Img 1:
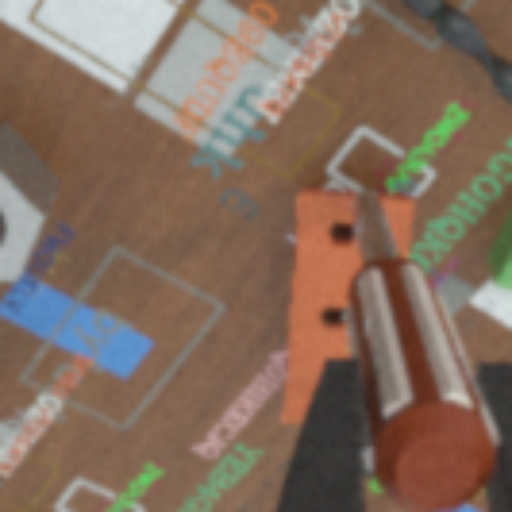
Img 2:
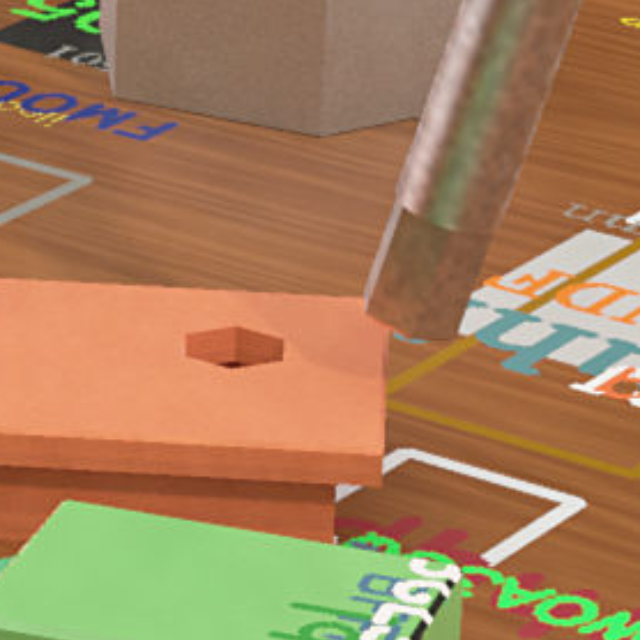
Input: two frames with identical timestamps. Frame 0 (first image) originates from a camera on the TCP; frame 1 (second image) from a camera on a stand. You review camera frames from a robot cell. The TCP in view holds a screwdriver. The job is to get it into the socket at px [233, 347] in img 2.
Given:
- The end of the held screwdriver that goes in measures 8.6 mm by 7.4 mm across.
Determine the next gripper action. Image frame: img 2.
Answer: Tilt the screwdriver's tail end 15° left, pivoting on its tip. Turn it 3° clockwise, as seen from its tail end. Shift the screwdriver 13.6 mm left and 5.2 mm farther from the camera. Then guide it straight in.
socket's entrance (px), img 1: (342, 234)
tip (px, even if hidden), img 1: (365, 203)
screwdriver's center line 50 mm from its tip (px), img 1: (381, 263)
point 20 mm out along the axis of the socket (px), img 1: (342, 275)
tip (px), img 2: (407, 320)
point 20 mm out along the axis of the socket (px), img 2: (244, 112)
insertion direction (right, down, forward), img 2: [-0.02, 0.93, 0.35]
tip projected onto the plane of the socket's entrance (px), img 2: (404, 381)
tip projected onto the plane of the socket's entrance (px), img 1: (365, 193)
